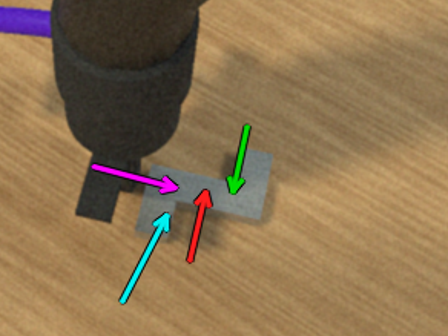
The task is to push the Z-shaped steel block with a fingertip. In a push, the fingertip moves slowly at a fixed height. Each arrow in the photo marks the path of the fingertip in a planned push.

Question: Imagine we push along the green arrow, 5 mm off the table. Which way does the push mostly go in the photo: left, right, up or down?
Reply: down

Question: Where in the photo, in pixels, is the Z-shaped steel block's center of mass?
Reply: (204, 195)

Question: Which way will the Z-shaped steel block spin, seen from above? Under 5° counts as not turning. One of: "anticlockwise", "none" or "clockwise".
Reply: clockwise
